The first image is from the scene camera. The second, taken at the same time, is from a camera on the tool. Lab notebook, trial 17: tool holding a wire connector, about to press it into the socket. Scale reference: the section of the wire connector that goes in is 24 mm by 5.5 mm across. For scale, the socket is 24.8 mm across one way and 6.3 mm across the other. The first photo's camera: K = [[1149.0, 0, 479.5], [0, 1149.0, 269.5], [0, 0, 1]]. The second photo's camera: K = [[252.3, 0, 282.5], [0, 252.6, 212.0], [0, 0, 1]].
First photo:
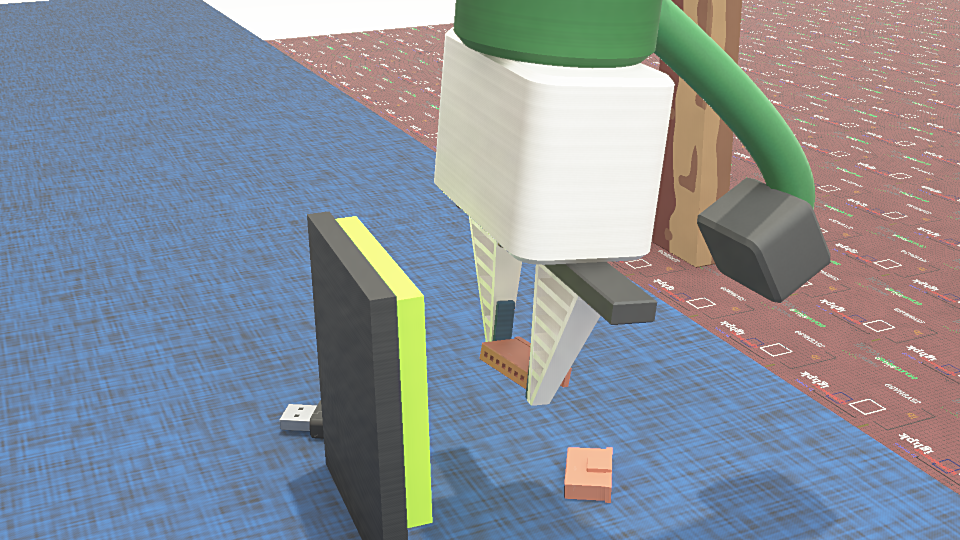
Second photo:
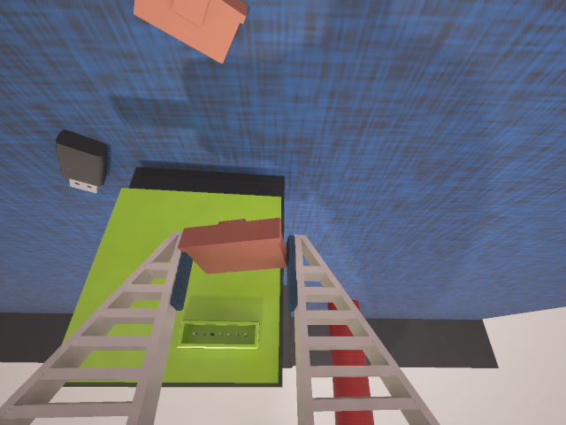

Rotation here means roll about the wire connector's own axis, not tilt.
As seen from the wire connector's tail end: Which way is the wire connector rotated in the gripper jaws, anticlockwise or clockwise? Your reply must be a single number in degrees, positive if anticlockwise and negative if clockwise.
-2
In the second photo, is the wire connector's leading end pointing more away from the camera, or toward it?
away
